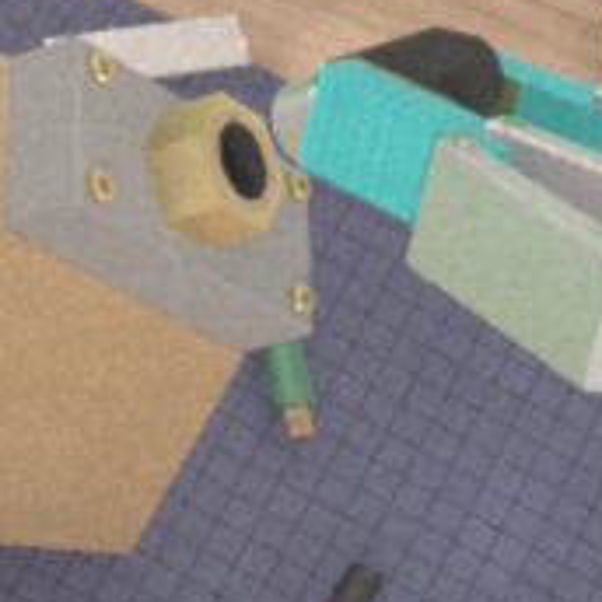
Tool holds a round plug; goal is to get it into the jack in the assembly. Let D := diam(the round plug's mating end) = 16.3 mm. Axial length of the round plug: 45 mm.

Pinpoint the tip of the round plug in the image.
(291,127)

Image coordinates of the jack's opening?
(242,161)

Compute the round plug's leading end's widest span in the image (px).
58

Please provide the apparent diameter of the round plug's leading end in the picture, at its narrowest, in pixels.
36

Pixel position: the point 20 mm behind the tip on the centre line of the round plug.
(373,102)

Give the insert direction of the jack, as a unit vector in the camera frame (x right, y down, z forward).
[-0.70, 0.27, 0.66]

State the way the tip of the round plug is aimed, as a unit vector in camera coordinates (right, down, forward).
[-0.61, 0.24, 0.76]

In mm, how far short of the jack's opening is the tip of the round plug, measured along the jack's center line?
11 mm

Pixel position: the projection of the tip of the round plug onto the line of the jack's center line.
(292,146)

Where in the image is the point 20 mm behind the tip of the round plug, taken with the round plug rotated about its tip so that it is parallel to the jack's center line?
(380,99)

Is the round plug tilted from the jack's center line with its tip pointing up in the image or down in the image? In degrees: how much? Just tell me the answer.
0.6° up

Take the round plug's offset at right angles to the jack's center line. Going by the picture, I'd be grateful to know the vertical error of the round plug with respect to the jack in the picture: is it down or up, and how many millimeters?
Up, 4 mm

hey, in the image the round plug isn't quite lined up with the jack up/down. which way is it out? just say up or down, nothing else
up

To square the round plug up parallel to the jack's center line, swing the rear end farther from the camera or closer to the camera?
Farther

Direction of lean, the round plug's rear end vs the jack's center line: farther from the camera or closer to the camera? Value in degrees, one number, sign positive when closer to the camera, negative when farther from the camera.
7.7

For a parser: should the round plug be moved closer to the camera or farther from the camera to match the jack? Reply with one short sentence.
It should be moved closer to the camera.

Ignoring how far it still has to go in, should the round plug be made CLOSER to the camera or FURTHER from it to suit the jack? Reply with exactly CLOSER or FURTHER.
CLOSER
